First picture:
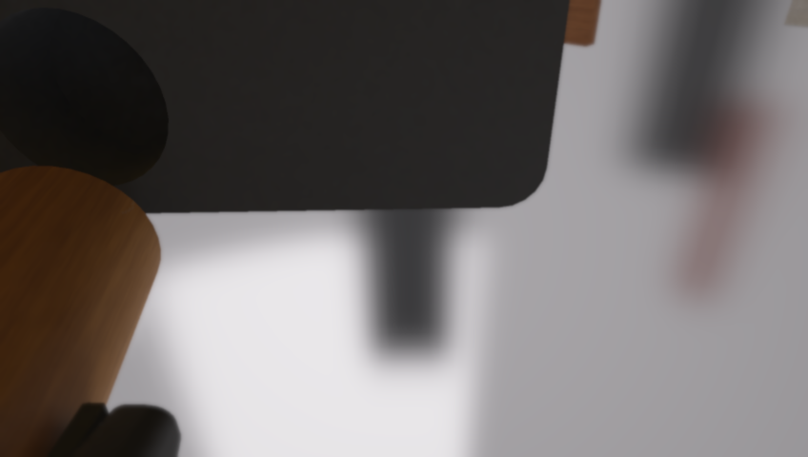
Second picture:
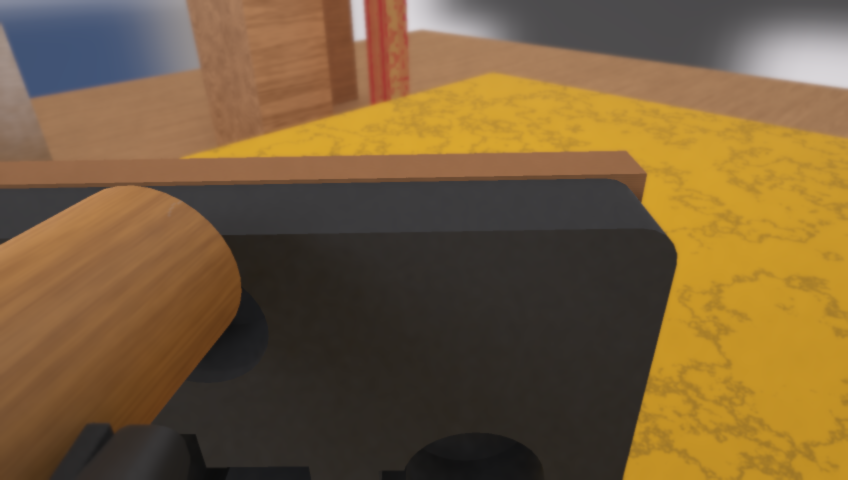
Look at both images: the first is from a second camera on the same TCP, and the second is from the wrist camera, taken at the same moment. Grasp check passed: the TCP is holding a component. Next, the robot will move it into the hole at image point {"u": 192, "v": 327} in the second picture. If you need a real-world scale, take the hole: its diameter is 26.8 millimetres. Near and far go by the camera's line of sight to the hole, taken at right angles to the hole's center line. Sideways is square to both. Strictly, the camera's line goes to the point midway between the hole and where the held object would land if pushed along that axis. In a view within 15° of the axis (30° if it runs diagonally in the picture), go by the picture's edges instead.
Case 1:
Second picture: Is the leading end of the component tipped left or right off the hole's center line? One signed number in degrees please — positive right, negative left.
9

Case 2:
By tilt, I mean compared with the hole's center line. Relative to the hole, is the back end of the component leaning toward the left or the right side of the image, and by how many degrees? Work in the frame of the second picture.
Toward the left side, 9 degrees

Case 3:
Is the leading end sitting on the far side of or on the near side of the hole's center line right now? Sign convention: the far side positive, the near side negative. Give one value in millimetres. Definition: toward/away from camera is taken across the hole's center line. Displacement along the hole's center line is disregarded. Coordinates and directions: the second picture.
-15.9

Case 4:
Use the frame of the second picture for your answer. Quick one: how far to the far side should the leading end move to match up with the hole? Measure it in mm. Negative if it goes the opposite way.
15.9

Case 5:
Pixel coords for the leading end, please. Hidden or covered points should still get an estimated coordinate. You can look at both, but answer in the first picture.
[71, 237]

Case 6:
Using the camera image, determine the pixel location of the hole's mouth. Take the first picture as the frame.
[75, 104]

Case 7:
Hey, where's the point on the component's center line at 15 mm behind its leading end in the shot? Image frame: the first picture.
[29, 301]

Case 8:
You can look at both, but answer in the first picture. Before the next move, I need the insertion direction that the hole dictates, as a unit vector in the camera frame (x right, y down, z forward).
[0.00, -0.52, 0.86]

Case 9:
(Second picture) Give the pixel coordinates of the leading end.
[162, 263]

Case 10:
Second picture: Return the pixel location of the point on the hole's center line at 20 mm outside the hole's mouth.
[142, 413]

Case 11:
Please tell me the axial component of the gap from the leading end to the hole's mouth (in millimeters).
7.9 mm

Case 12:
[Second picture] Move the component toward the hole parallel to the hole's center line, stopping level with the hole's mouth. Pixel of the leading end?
[183, 237]

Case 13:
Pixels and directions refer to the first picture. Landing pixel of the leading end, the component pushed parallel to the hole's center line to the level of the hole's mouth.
[97, 212]
